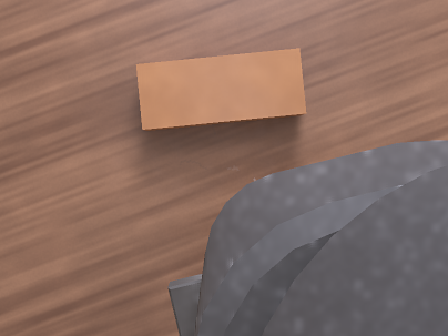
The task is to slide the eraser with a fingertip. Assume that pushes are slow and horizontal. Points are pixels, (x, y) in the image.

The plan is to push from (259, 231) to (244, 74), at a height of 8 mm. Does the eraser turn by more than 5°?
Yes
